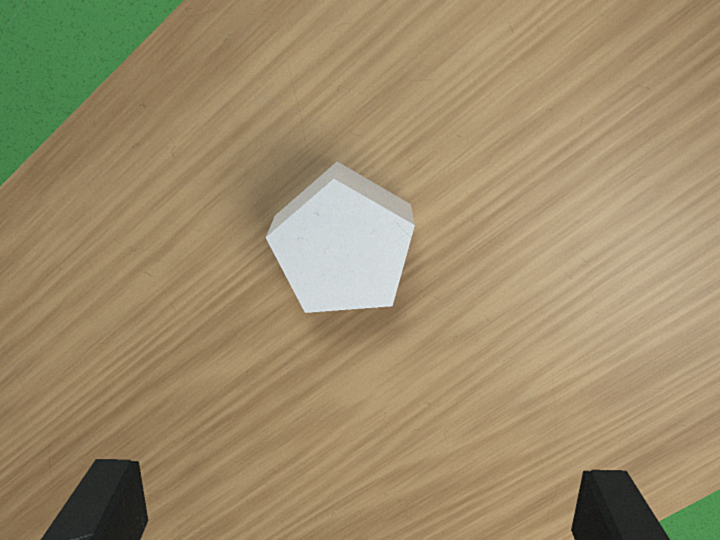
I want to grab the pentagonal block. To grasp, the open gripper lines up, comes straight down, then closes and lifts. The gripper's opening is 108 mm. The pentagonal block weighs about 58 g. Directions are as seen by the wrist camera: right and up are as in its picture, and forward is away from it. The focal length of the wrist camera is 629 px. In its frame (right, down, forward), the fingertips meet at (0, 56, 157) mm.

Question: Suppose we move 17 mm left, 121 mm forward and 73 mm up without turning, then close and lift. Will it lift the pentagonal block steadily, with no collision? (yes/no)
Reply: yes
